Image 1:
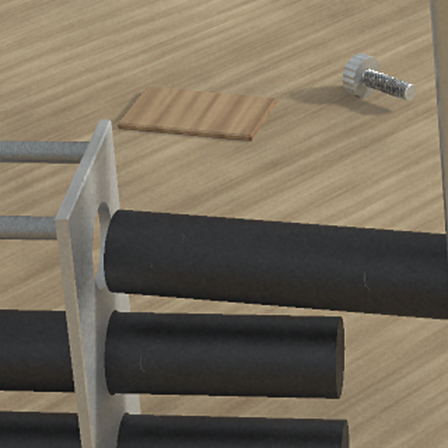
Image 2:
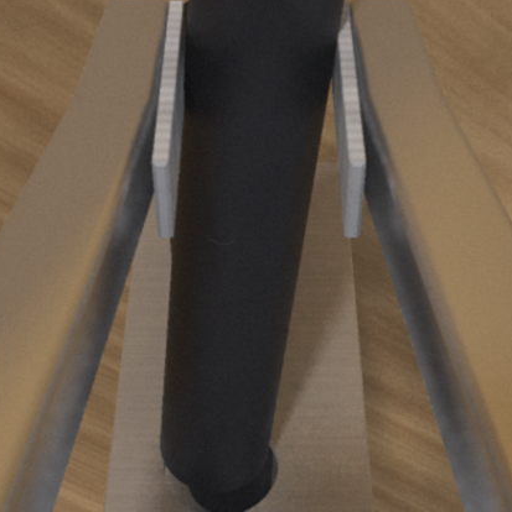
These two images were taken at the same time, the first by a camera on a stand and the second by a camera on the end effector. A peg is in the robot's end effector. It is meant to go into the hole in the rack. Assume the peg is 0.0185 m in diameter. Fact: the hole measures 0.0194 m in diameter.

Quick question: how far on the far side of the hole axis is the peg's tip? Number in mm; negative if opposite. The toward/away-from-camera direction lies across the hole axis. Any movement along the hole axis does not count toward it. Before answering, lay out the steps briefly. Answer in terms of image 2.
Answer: Image 2: tip at (214, 443), hole at (221, 463)
Image 1: tip at (116, 250), hole at (102, 245)
Let g be the gap along the axis, d the offset away from image 2's camera, and s the offset to the right in image 2
s ≈ -1.0 mm
In image 2 it looks 3.2 mm out along the axis: 0.54 g + 0.84 d = 3.2
In image 1 it looks 3.1 mm out along the axis: 0.97 g + 0.13 d - 0.18 s = 3.1
Solving: g = 2.7 mm, d = 2.1 mm
=> 2.1
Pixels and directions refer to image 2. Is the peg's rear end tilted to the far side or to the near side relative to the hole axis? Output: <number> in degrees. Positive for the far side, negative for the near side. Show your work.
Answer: Tip at (214, 443)
50 mm back along its center line: (238, 237)
If it were straight, that would be at (205, 239)
The difference has a component of 1.6 px to the far side
At about 5.19 px/mm, that's 1.6 / 5.19 = 0.3 mm
Its rear end leans asin(0.3 / 50) = 0° that way
=> 0
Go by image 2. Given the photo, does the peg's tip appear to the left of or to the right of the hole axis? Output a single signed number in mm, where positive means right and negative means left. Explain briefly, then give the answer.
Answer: Tip at (214, 443), hole at (221, 463)
Gap along the axis ≈ 2.7 mm
Pushed straight in, it lands at (214, 452)
Its miss has a component of 6.0 px left
Scale that way ≈ 5.89 px/mm
Offset = 6.0 / 5.89 = 1.0 mm
=> -1.0
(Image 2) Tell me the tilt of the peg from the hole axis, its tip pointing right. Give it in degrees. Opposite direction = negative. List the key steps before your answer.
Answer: Tip at (214, 443)
50 mm back along its center line: (238, 237)
If it were straight, that would be at (205, 239)
The difference has a component of 32.8 px right
At about 7.07 px/mm, that's 32.8 / 7.07 = 4.6 mm
Its rear end leans asin(4.6 / 50) = 5° that way, so its tip points left
=> -5
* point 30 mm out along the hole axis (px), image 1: (237, 247)
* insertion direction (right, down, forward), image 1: [-1.00, -0.01, 0.08]
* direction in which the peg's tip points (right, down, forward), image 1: [-0.99, -0.06, 0.16]
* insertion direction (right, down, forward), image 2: [0.00, 0.78, 0.62]
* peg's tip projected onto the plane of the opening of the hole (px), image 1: (104, 250)
